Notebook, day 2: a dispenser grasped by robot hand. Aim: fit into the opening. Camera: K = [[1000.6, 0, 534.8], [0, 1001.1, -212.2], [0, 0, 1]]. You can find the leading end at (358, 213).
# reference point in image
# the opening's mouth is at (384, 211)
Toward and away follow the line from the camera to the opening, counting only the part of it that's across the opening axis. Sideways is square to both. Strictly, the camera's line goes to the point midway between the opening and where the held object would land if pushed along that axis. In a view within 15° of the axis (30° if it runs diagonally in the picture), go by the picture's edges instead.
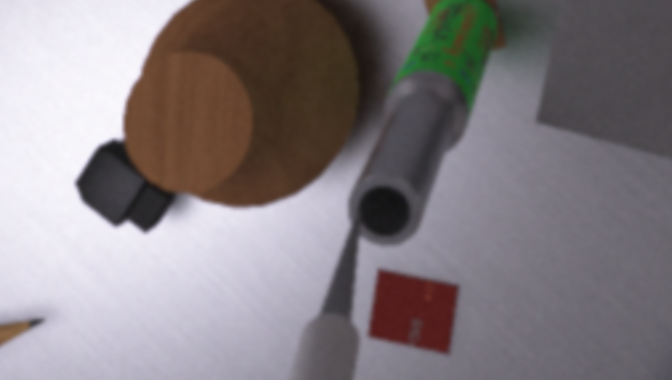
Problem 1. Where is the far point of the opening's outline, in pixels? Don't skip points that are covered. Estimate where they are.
(374, 234)

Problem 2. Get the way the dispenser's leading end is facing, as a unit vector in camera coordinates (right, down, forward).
[-0.06, -0.10, 0.99]

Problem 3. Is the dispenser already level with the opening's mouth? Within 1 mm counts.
yes

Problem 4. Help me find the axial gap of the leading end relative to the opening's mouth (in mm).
0 mm

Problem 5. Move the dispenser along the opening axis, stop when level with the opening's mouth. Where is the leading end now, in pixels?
(358, 212)

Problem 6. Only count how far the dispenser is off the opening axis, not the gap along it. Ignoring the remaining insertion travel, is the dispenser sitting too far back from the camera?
Yes.

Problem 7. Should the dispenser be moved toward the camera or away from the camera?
toward the camera

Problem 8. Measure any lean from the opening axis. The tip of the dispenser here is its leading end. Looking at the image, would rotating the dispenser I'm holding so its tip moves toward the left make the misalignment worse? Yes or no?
Yes

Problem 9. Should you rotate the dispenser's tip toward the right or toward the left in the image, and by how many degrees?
Toward the right, 7°

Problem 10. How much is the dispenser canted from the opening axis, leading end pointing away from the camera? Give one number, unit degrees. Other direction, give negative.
4

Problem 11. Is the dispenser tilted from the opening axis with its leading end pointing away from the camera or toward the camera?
away
